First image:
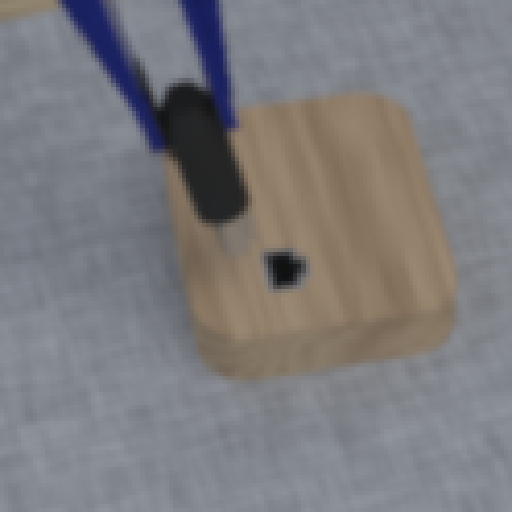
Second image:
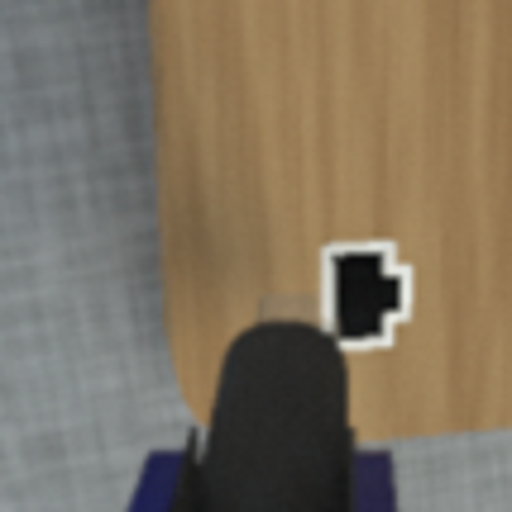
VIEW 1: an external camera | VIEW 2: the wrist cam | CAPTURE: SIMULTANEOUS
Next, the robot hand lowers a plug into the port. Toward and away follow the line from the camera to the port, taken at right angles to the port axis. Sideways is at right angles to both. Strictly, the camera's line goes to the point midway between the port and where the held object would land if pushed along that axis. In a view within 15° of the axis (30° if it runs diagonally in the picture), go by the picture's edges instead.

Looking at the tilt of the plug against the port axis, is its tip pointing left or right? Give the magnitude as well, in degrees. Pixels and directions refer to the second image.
right, 11 degrees
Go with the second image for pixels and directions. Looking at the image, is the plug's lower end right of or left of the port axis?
left
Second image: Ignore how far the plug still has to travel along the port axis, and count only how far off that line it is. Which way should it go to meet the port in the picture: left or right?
Right
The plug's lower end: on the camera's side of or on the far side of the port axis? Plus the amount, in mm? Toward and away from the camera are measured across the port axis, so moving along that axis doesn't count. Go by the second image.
camera's side, 5 mm
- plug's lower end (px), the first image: (236, 239)
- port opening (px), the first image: (282, 269)
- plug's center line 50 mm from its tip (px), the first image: (182, 99)
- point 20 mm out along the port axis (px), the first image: (280, 213)
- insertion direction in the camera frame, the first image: [-0.02, 0.68, 0.73]
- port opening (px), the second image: (358, 296)
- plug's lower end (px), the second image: (290, 339)
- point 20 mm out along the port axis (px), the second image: (397, 352)
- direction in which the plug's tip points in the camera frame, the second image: [0.00, -0.35, 0.94]
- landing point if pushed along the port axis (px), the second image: (272, 302)
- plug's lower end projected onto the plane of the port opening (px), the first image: (238, 275)
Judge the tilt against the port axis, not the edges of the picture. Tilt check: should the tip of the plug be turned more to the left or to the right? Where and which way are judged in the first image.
left
